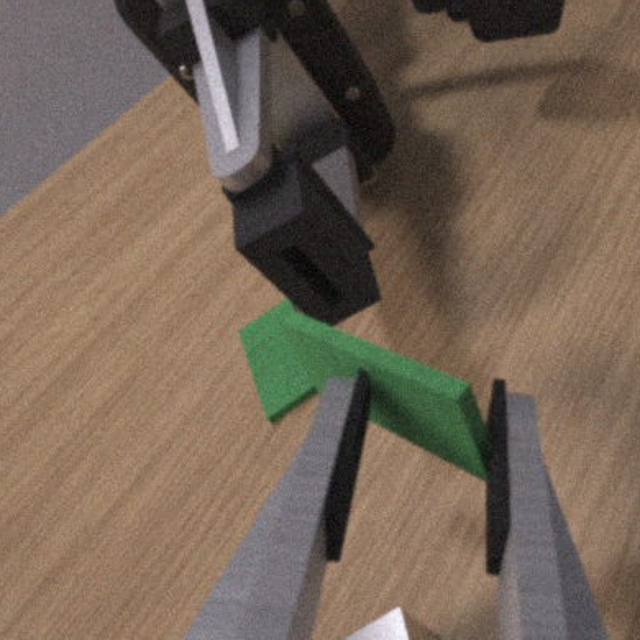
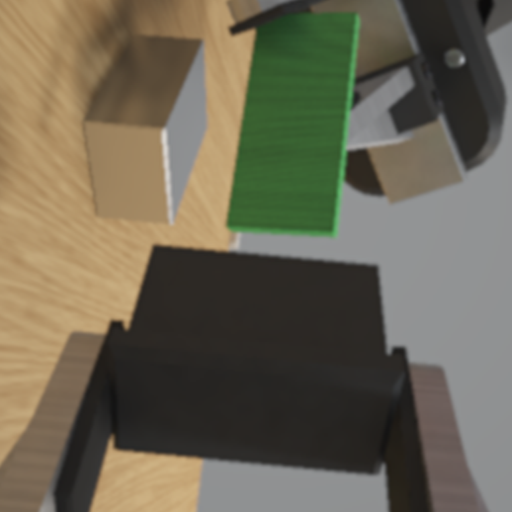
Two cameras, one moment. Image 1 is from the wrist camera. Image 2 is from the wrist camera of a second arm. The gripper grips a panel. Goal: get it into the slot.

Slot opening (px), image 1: [314, 277]
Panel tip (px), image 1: [305, 353]
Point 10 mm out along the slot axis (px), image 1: [320, 308]
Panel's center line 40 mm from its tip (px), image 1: [459, 426]
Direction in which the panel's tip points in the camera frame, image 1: [-0.76, -0.18, 0.63]
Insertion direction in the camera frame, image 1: [-0.29, -0.64, 0.71]
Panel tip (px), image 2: [280, 232]
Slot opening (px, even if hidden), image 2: [261, 295]
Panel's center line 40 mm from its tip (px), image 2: [305, 36]
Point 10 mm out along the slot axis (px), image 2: [265, 255]
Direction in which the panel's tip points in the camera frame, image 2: [-0.13, 0.93, -0.33]
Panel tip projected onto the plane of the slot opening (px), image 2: [274, 314]
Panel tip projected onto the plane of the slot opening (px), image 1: [294, 279]
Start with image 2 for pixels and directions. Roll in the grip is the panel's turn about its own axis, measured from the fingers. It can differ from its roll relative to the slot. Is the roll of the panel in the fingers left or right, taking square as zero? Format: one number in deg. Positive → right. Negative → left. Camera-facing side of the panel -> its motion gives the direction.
+32
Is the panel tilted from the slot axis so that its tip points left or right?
Left
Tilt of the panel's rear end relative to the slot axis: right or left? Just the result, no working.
Right
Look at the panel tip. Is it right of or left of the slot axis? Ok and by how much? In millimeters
Right, 2 mm
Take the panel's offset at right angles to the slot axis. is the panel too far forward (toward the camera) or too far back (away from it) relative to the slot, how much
too far back, 4 mm
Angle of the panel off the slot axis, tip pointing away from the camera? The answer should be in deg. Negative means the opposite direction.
+38
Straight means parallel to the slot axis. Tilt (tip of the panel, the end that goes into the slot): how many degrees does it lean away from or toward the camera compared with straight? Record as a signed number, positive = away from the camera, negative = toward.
38°
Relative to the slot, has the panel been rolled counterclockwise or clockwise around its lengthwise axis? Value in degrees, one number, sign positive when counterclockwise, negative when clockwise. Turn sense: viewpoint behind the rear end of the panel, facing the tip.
-15
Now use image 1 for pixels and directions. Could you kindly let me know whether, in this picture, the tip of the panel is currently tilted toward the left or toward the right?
The tip is tilted toward the left.
